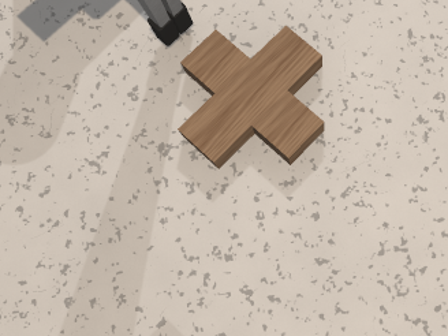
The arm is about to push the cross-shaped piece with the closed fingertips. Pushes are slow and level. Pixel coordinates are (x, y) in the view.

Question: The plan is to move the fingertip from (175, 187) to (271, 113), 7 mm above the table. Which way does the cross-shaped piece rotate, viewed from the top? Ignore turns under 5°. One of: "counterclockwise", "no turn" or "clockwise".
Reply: counterclockwise
